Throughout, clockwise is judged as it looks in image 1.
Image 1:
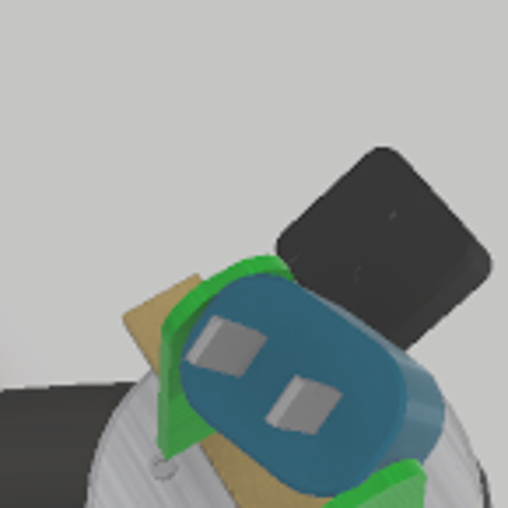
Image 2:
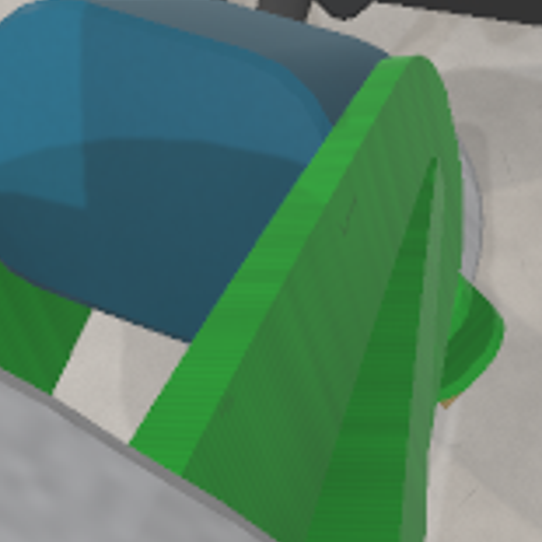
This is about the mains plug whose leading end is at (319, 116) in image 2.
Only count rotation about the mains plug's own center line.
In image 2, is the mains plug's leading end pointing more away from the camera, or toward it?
away

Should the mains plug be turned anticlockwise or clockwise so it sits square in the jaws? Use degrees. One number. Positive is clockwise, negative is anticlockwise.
19
